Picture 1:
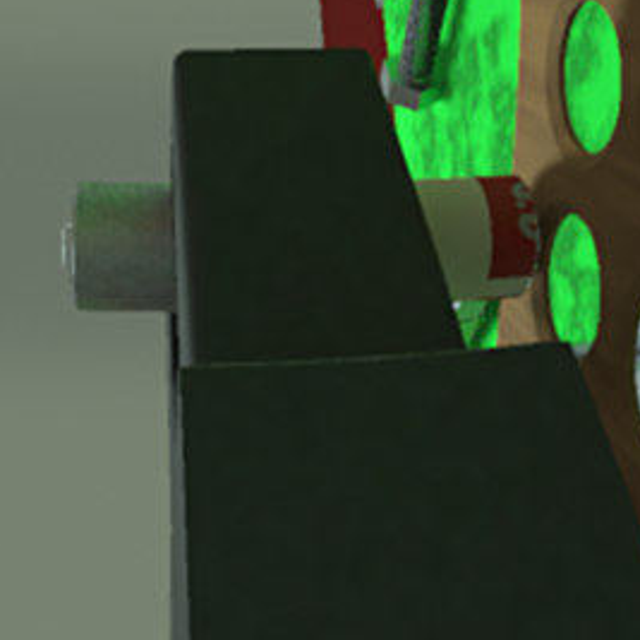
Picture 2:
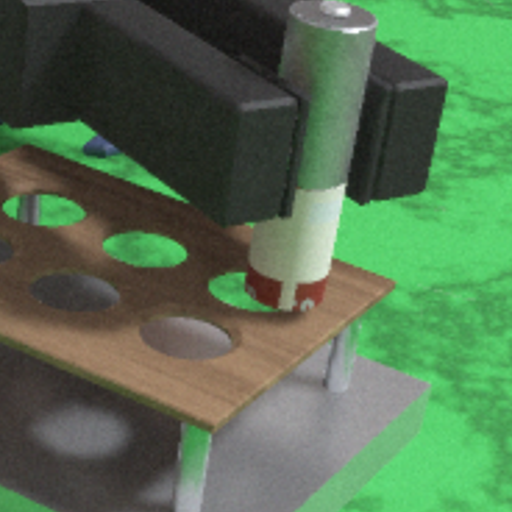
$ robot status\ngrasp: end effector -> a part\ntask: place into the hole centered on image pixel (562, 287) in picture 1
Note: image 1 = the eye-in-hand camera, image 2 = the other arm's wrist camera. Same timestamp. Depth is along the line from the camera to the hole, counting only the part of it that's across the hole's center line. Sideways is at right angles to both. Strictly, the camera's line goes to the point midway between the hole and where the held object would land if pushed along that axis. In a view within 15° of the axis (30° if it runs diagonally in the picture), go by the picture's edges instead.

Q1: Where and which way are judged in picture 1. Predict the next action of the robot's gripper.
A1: Shift the part 6.3 mm toward the bottom of the picture and 6.0 mm to the near side. Then push it straight in.
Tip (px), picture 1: [517, 235]
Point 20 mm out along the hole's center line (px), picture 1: [386, 300]
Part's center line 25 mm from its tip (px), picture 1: [303, 246]
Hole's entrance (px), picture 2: [253, 284]
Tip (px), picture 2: [283, 292]
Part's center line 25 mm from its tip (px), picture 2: [307, 160]
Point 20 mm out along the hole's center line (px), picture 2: [270, 182]
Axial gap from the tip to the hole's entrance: 2.9 mm
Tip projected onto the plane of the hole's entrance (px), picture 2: [280, 306]
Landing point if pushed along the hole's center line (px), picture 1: [540, 234]
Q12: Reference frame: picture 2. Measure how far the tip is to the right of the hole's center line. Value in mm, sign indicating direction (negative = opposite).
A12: 5.6
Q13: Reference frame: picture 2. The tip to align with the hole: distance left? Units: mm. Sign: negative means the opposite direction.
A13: 5.6
